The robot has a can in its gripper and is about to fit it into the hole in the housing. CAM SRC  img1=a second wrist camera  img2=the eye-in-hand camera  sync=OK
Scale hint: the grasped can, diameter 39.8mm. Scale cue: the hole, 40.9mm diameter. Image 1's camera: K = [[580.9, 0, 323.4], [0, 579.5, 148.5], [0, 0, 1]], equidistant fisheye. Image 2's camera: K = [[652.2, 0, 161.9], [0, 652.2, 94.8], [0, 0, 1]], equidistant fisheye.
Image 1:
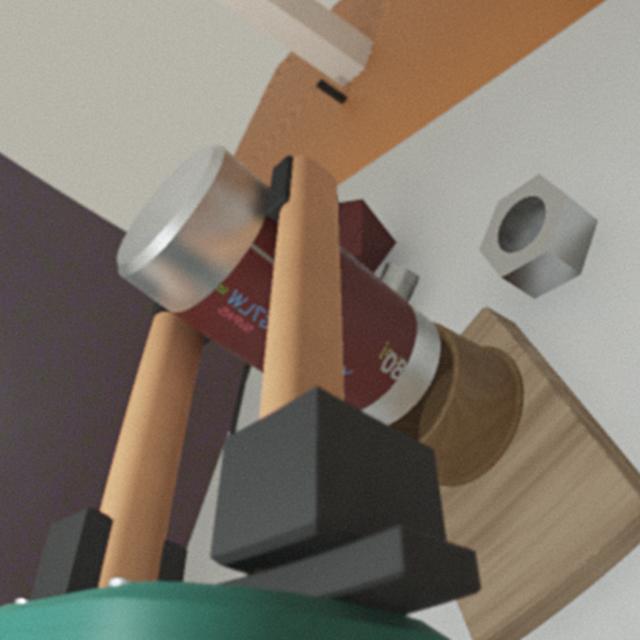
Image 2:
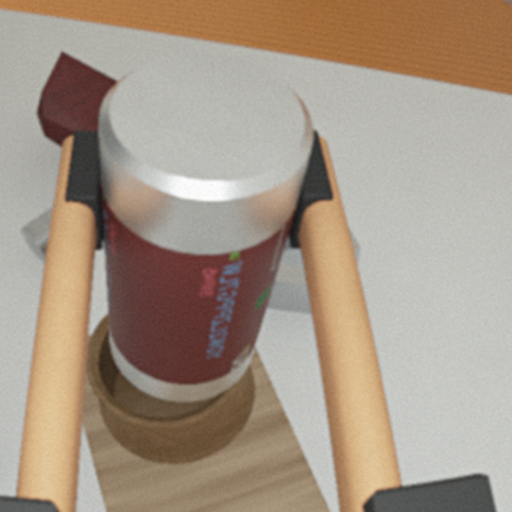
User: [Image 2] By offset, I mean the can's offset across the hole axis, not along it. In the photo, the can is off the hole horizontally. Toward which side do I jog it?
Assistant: The left side
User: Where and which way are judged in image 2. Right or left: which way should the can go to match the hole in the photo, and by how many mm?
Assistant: Left, 5.6 mm
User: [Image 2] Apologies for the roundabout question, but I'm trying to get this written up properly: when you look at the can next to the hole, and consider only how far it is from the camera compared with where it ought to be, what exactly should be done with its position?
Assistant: Move it farther from the camera
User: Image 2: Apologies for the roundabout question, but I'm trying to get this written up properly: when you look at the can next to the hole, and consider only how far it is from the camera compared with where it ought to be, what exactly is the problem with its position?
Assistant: It's too close to the camera
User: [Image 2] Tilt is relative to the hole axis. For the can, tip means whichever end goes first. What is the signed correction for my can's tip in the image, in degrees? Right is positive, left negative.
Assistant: 10°
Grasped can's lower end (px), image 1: (389, 372)
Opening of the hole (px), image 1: (402, 388)
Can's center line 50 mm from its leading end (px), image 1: (266, 284)
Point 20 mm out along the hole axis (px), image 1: (353, 366)
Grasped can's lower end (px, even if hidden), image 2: (181, 340)
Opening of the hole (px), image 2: (164, 352)
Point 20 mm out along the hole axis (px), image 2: (155, 318)
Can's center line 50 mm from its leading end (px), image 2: (195, 229)
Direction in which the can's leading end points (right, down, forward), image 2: [-0.03, 0.77, 0.63]
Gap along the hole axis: 11.2 mm
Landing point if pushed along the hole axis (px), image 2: (186, 358)
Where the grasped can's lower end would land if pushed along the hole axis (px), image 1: (417, 384)
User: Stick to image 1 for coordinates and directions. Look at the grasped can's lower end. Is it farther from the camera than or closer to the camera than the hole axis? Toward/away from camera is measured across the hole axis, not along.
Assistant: Closer
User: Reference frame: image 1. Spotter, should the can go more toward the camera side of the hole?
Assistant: No
